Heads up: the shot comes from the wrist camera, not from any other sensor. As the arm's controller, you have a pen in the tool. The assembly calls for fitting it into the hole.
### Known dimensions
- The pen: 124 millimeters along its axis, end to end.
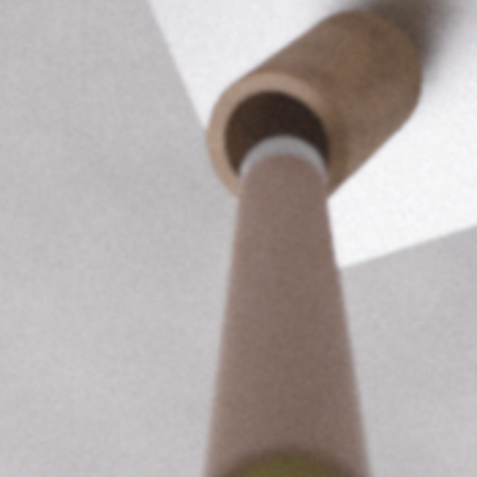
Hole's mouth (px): (276, 145)
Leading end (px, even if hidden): (283, 178)
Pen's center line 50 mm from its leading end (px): (284, 278)
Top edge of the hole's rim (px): (276, 89)
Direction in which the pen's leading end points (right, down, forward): [0.01, -0.27, 0.96]
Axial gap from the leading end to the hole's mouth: 3.1 mm
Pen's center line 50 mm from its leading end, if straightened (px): (78, 359)
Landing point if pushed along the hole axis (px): (293, 170)

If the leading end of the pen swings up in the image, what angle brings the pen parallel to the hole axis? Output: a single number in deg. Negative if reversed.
9

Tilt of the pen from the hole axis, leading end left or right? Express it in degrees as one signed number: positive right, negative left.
-20

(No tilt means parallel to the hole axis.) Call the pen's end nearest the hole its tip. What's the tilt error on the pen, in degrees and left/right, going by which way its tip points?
20° left

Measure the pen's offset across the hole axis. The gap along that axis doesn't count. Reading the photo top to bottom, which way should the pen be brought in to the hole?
Toward the top
